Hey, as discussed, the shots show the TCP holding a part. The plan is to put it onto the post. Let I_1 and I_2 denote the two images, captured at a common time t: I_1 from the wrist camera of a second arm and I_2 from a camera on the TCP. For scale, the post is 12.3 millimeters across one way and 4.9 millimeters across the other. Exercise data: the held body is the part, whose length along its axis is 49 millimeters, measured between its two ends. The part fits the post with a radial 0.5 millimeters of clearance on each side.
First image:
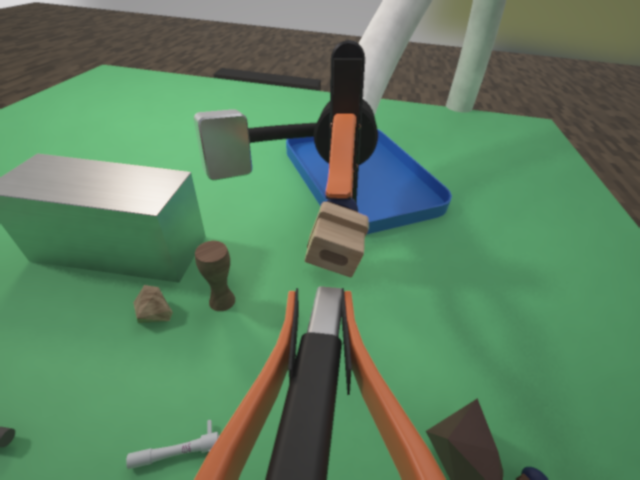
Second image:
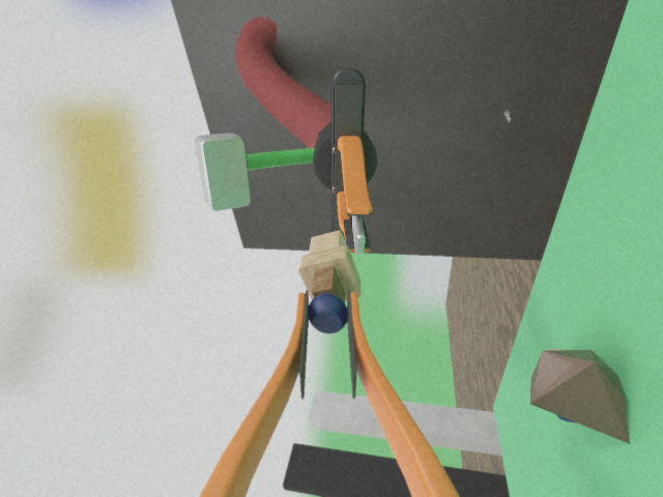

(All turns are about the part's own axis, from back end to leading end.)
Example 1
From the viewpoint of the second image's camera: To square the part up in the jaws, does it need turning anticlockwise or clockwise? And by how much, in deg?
clockwise, 18 degrees
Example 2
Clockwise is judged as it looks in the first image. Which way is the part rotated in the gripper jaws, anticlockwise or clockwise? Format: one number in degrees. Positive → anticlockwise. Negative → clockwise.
-18
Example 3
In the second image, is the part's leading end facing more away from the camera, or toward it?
away
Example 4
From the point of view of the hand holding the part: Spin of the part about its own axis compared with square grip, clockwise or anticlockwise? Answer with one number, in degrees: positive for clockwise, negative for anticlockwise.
-18
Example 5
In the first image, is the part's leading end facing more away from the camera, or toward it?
toward
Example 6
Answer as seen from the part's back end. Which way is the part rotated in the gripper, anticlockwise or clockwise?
anticlockwise
